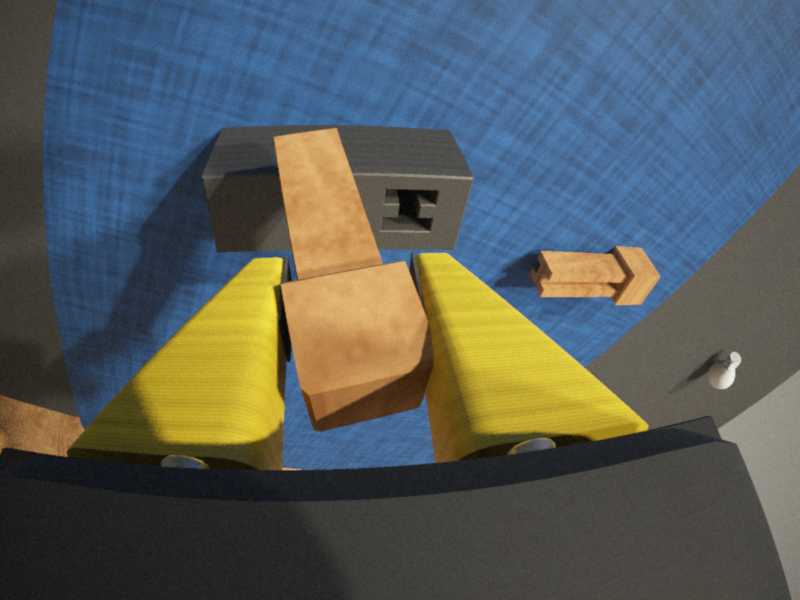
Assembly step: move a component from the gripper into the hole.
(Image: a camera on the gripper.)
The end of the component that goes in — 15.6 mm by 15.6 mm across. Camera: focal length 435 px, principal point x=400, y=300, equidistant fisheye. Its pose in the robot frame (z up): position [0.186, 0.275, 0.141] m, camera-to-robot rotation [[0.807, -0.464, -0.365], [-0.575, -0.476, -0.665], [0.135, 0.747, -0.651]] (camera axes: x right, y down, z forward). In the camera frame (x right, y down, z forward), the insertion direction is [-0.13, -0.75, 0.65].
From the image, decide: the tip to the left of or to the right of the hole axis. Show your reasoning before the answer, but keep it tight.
Tip at x=306, y=155, hole at x=408, y=211
Gap along the axis ≈ 7.2 mm
Pushed straight in, it lands at x=307, y=142
Its miss has a component of 92.0 px to the left
Scale that way ≈ 3.43 px/mm
Offset = 92.0 / 3.43 = 26.8 mm
So: Left
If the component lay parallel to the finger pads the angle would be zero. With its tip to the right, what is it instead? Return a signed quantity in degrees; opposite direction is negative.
-12
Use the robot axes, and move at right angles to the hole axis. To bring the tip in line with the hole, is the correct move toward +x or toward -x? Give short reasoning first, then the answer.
Move to the right ≈ 26.8 mm, along [0.84, -0.54, 0.00]
Move further from the camera ≈ 28.8 mm, along [-0.54, -0.84, 0.00]
x: 26.8 × 0.84 + 28.8 × -0.54 = 7.0 mm
So: +x
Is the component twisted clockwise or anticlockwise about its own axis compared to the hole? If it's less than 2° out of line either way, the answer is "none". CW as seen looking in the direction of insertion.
Anticlockwise
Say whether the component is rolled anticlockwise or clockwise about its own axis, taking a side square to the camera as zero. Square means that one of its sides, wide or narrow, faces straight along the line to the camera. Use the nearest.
Clockwise
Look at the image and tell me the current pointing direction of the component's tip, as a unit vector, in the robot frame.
[-0.04, 0.22, -0.98]
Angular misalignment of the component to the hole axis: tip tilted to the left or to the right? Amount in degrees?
9° left
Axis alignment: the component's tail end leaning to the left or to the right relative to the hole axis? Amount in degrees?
9° right
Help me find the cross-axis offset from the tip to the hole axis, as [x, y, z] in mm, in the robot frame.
[7.1, -38.7, 0.0]
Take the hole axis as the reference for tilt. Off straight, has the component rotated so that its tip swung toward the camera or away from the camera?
Toward the camera
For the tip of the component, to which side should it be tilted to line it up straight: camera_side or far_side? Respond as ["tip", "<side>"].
["tip", "far_side"]
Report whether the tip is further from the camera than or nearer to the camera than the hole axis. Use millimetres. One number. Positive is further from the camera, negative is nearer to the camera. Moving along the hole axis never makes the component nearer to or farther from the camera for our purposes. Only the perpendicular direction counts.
-28.8
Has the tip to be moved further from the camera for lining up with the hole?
Yes
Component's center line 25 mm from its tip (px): x=322, y=222
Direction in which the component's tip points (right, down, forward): [-0.29, -0.81, 0.50]
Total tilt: 13°
